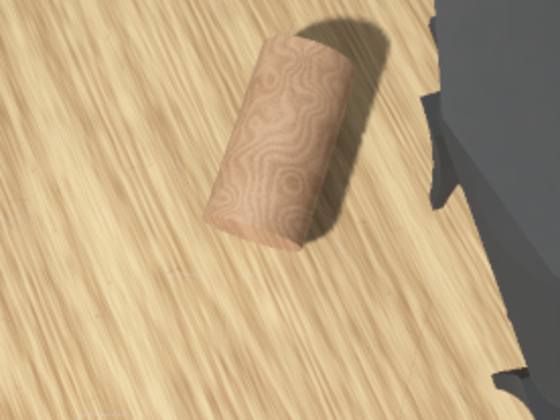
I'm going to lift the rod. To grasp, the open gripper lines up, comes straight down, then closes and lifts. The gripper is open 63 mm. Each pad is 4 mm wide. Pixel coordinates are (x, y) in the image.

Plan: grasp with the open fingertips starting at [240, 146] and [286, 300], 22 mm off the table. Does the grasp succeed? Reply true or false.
false
